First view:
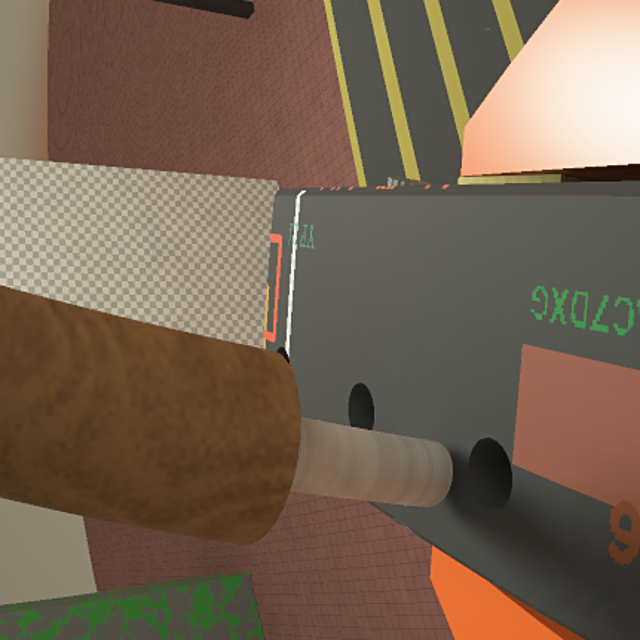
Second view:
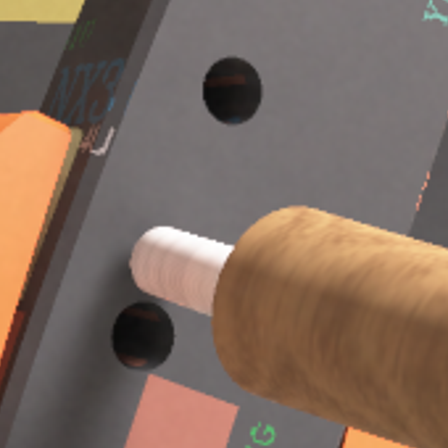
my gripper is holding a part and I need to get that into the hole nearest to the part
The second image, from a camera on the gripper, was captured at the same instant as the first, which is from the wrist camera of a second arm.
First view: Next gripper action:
Tilt the part's tail end 11° down in the image and 8° away from the camera, pivoting on its tip. Move the part 0.5 mm down in the image and 6.0 mm toward the camera. Then push it straight in.
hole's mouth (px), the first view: [489, 474]
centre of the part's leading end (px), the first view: [432, 474]
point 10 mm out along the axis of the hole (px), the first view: [367, 488]
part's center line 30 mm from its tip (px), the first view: [46, 403]
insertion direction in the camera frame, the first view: [0.82, 0.09, 0.56]
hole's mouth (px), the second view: [143, 336]
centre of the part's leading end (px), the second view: [157, 260]
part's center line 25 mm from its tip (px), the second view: [381, 333]
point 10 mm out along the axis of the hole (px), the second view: [200, 350]
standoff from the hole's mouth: 1.2 mm
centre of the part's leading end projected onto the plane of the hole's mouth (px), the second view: [151, 259]
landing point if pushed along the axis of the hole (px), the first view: [445, 473]
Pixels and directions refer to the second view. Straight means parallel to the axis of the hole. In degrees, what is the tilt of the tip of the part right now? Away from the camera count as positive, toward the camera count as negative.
-12°
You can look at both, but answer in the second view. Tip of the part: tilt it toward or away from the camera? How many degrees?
Away, 12°
